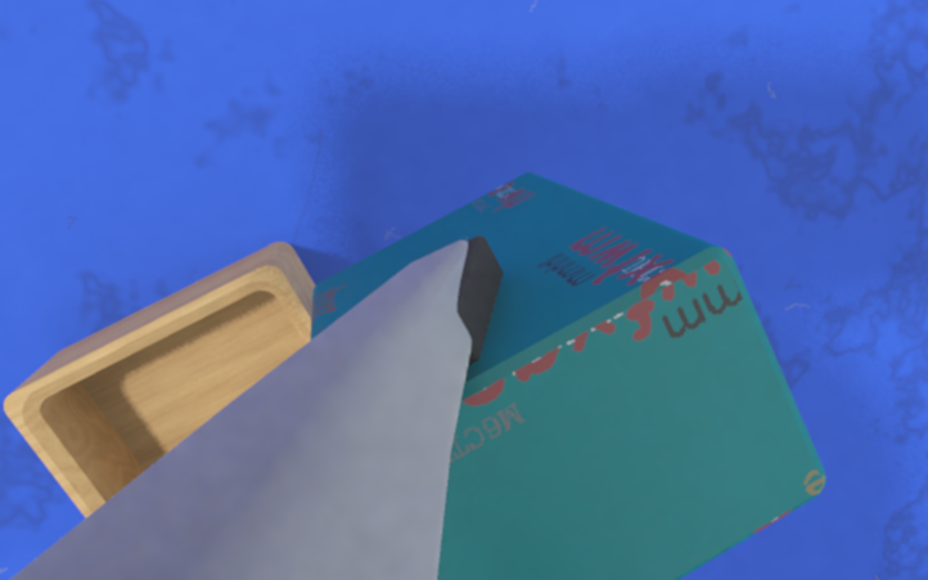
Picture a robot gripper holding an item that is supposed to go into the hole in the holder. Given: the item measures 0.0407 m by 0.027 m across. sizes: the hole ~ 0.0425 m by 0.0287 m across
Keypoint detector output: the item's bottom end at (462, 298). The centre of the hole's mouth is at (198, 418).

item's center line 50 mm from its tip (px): (518, 382)
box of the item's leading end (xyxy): [316, 175, 596, 418]
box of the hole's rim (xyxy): [28, 286, 354, 546]
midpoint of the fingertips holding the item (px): (518, 397)
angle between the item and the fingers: 16°
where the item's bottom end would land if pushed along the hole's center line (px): (457, 288)
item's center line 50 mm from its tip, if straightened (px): (506, 383)
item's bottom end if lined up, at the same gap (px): (190, 436)

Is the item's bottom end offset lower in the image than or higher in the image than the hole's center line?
higher

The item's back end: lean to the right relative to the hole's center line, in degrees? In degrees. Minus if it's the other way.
2

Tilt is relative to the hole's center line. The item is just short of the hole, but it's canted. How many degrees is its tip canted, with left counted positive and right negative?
+2°

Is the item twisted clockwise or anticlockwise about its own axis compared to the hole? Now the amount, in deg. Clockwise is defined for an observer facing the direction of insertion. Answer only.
anticlockwise, 1°

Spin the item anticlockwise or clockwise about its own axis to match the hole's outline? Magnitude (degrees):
clockwise, 1°
